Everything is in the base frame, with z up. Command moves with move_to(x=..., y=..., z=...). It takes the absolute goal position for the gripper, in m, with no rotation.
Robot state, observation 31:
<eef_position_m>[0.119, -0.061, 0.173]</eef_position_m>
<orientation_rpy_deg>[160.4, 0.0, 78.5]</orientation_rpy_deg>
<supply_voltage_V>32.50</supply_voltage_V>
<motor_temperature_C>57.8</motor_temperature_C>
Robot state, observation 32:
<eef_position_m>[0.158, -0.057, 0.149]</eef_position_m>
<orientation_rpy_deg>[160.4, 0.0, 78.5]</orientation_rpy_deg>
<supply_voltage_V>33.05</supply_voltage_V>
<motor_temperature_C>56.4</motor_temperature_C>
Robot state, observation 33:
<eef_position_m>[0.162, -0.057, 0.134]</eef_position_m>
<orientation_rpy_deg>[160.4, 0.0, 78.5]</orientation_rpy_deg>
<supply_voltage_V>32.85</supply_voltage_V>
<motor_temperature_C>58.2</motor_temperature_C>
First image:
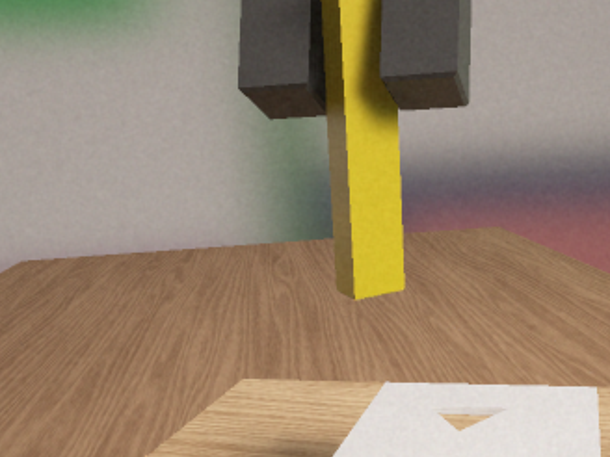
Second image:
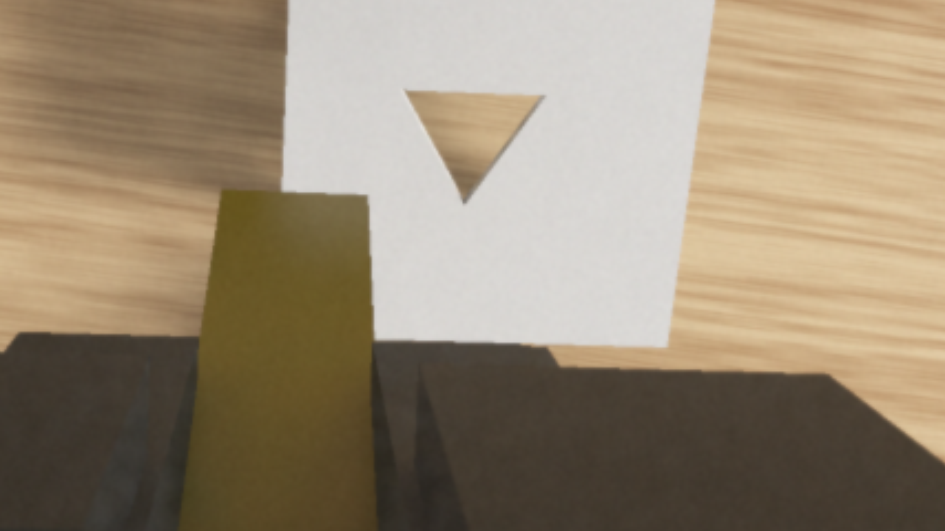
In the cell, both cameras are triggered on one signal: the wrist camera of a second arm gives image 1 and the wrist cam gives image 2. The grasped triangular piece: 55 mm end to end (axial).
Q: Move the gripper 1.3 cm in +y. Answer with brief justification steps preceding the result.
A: Now at [0.162, -0.057, 0.134]
Move by [0.000, 0.013, 0.000]
x: 0.162 + 0.000 = 0.162
y: -0.057 + 0.013 = -0.044
z: 0.134 + 0.000 = 0.134
So: move_to(x=0.162, y=-0.044, z=0.134)
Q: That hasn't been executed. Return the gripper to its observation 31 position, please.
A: move_to(x=0.119, y=-0.061, z=0.173)
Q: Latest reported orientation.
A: [160.4, 0.0, 78.5]
